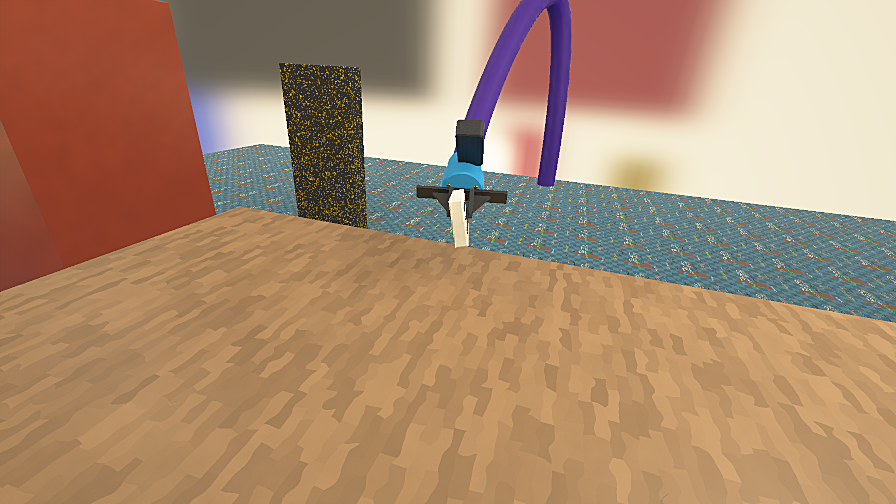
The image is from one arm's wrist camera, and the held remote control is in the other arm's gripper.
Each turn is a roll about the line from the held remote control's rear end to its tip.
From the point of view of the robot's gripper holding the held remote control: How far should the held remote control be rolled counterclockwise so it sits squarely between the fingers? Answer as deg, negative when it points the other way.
+12
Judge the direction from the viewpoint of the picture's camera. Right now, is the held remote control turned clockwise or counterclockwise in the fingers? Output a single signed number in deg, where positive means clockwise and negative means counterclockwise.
-12
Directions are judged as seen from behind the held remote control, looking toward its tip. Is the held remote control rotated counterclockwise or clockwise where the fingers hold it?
clockwise
